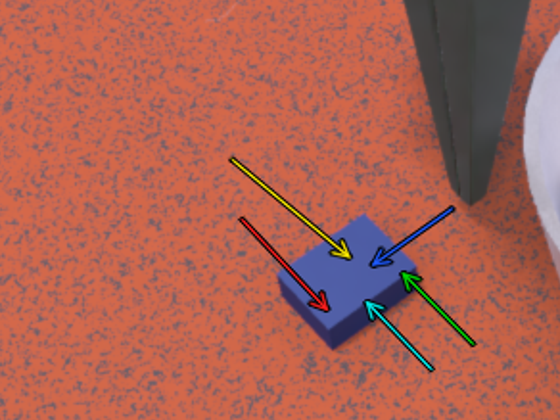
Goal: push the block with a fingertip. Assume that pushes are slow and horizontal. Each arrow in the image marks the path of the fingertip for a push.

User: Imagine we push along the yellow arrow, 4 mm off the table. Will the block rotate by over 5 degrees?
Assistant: Yes
